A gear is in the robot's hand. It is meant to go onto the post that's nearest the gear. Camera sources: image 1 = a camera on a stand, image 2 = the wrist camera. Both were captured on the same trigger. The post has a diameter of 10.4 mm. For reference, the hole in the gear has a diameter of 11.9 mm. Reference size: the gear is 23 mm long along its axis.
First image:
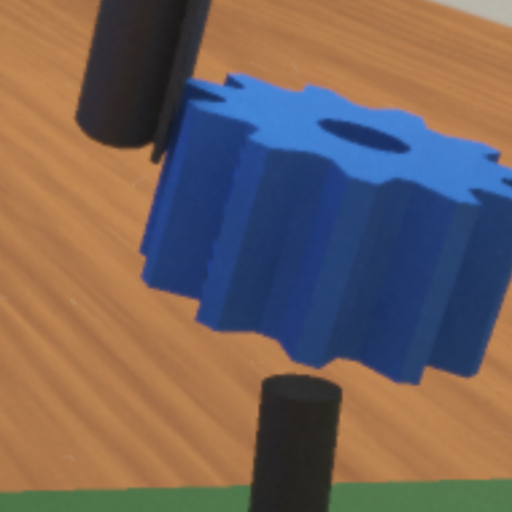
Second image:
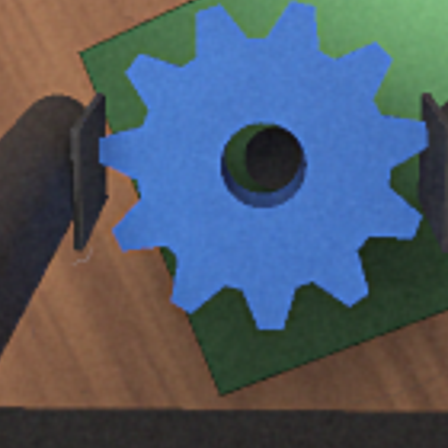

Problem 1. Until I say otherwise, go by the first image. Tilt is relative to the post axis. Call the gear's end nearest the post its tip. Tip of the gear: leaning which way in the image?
Left

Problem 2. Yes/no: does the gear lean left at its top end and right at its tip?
no

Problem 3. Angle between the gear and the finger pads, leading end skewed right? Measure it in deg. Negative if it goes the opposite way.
0

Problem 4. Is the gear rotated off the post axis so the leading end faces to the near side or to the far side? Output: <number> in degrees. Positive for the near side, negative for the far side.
-1
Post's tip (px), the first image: (302, 387)
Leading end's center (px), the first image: (311, 306)
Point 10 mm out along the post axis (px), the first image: (310, 312)
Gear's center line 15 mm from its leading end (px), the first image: (345, 194)
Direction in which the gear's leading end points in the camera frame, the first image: [-0.26, 0.89, 0.37]
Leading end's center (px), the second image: (263, 156)
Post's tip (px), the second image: (274, 157)
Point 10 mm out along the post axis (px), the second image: (264, 160)
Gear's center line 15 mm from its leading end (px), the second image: (263, 162)
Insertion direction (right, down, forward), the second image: [0.22, -0.03, 0.98]
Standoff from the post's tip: 11 mm
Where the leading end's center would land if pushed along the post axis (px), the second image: (274, 153)
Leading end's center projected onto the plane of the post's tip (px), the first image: (302, 385)
